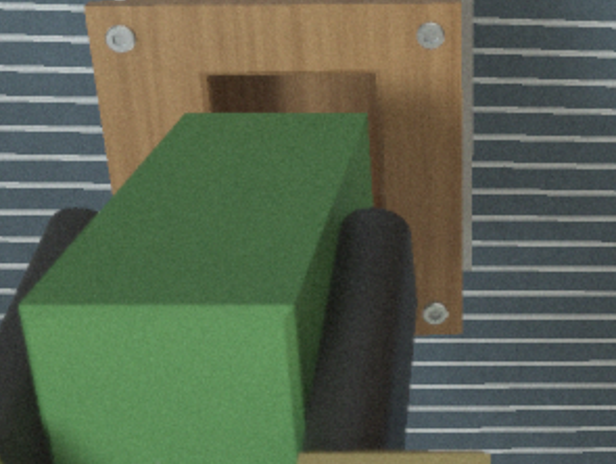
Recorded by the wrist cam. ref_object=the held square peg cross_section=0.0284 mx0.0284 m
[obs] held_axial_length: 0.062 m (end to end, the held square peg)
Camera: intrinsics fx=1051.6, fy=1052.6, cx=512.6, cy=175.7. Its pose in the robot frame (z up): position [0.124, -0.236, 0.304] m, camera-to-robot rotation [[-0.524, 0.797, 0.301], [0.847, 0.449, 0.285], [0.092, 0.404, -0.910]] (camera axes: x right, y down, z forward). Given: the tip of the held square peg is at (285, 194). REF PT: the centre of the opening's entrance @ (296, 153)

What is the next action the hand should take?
Swing the held square peg's back end 5° right, pivoting on its tip. Move the held square peg 0.003 m to the far side. Then guide it straight in.

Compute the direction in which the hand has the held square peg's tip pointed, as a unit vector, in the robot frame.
[-0.03, 0.09, -1.00]

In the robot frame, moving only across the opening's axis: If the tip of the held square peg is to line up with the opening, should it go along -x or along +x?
+x

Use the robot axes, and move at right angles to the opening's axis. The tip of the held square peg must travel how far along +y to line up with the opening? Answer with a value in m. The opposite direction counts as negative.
0.001

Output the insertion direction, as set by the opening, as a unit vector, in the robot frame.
[0.00, 0.00, -1.00]

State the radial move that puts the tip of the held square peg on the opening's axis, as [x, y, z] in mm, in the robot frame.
[2.6, 1.0, 0.0]

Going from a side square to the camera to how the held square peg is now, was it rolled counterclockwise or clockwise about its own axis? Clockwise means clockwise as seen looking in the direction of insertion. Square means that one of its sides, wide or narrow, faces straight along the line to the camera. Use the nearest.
Counterclockwise

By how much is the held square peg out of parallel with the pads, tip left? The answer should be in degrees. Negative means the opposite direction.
0
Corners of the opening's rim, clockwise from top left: (205, 77), (375, 75), (381, 224), (221, 228)
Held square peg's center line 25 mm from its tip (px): (249, 266)
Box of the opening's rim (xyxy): [205, 75, 381, 228]
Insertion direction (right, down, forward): [-0.09, -0.40, 0.91]
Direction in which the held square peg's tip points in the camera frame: [0.00, -0.39, 0.92]

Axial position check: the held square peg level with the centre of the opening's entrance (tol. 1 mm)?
No
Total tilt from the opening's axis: 5°
